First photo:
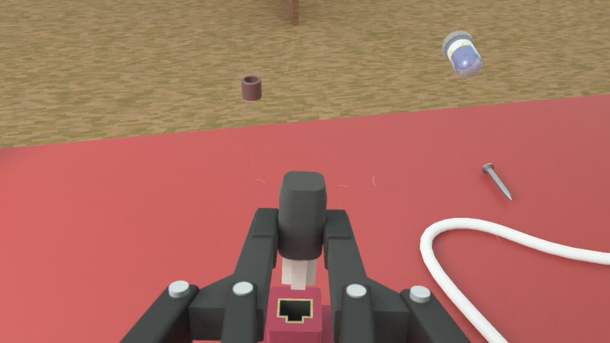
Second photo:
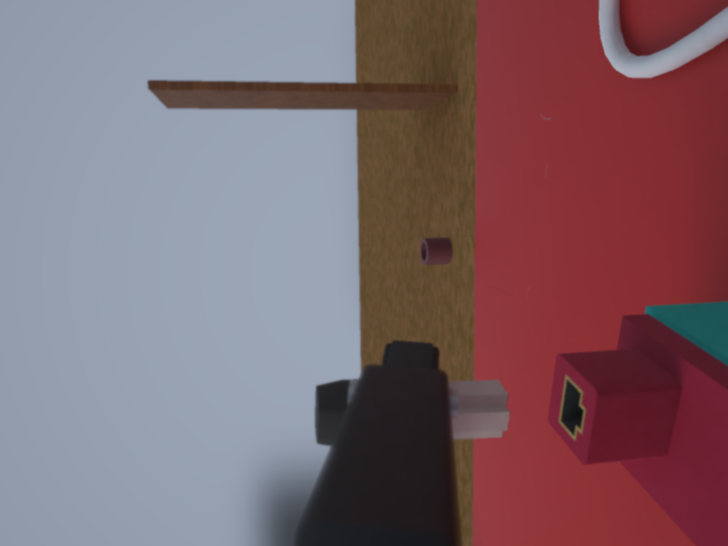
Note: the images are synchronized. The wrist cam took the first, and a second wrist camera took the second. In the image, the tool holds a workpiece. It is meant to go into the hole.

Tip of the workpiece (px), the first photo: x=298, y=277
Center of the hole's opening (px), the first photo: x=295, y=308
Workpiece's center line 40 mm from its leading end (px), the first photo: x=303, y=190
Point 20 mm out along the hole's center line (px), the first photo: x=295, y=274
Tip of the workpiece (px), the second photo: x=501, y=408
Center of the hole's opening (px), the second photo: x=570, y=407
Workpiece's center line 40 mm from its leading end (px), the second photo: x=333, y=413
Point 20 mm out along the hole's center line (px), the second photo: x=492, y=413
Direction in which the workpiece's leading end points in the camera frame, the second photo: [0.99, 0.00, 0.15]
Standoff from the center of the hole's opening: 17.7 mm
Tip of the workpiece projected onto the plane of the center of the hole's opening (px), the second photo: x=570, y=402
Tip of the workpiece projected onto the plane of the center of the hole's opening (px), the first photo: x=297, y=307
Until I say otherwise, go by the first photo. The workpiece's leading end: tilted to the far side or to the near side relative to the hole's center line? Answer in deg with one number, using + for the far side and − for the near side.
-2
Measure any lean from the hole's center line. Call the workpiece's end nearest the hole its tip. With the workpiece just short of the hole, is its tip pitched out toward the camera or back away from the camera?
Out toward the camera
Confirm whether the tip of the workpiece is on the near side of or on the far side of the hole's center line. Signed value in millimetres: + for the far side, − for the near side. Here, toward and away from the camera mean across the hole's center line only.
0.5
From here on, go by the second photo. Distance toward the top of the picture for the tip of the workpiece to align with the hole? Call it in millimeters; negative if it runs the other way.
-1.1
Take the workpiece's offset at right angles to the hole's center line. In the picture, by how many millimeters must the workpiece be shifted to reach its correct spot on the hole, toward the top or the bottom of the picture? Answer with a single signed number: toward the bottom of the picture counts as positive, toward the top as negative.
+1.1 mm
